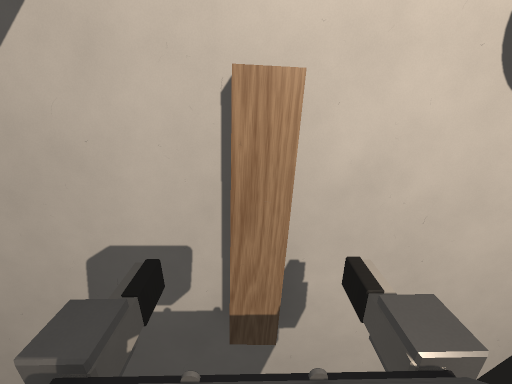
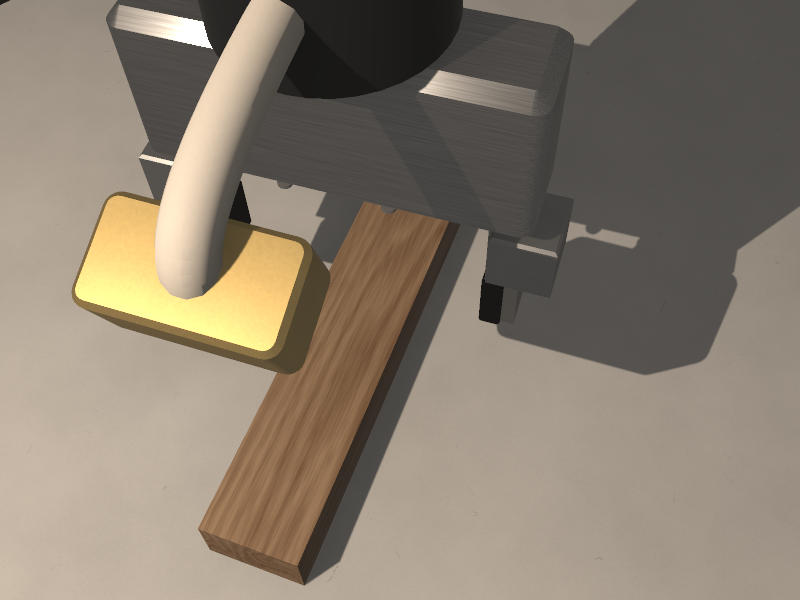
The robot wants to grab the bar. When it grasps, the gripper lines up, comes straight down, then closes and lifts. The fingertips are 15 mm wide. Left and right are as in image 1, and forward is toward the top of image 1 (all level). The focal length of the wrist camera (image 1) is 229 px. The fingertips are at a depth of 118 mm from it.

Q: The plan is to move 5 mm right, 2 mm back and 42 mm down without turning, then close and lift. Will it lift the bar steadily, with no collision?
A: Yes.

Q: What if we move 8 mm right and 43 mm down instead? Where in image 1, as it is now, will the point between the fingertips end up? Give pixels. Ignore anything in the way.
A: (264, 230)

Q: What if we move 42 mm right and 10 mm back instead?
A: (333, 286)

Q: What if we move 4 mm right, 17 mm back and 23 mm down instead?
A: (259, 270)

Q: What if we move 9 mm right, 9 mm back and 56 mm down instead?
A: (265, 231)

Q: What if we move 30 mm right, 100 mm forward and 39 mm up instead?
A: (399, 1)

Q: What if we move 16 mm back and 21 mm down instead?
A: (253, 270)
